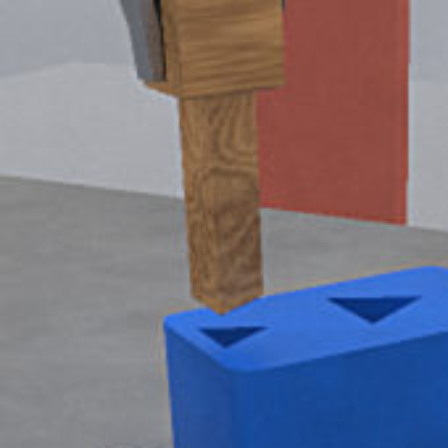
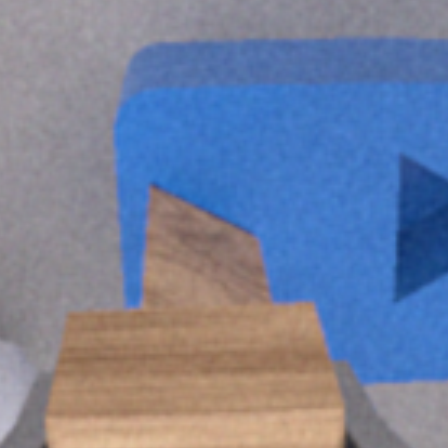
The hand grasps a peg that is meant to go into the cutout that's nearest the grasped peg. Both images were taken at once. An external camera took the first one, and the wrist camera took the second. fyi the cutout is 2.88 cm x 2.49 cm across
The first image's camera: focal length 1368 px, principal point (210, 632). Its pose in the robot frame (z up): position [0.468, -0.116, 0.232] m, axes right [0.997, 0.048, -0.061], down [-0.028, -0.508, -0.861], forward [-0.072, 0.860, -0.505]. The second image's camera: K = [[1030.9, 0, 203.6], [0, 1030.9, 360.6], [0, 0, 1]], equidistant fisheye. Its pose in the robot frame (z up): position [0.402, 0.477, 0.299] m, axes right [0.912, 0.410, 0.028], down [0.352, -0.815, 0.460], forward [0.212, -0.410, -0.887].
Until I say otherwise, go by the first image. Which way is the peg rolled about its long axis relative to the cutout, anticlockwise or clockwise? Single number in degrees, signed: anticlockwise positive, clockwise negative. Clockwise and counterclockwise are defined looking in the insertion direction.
0

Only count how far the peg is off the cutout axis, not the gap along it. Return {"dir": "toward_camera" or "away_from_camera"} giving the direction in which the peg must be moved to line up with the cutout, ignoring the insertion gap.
{"dir": "toward_camera"}

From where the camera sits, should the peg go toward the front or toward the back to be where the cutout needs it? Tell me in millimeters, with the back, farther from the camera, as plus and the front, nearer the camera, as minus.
-3.0 mm

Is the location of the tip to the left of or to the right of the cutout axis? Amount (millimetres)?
Left, 1.3 mm

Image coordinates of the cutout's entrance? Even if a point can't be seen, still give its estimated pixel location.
(230, 334)

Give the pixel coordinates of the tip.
(225, 304)

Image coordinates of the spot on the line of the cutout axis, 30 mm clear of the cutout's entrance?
(225, 256)

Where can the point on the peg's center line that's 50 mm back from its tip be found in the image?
(217, 170)

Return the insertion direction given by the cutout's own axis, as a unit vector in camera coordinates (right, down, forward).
[0.06, 0.86, 0.50]

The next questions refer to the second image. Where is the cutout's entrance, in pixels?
(187, 236)

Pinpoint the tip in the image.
(187, 239)

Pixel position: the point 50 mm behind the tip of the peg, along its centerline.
(191, 333)

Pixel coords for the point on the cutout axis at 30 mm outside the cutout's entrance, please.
(189, 285)

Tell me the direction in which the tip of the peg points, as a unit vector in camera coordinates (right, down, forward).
[-0.03, -0.46, 0.89]

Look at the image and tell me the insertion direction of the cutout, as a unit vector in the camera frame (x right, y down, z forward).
[-0.03, -0.46, 0.89]

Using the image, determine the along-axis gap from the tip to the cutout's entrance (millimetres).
10.8 mm

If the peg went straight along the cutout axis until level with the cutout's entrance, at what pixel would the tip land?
(187, 224)

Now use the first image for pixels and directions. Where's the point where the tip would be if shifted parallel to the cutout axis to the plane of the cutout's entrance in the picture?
(226, 332)
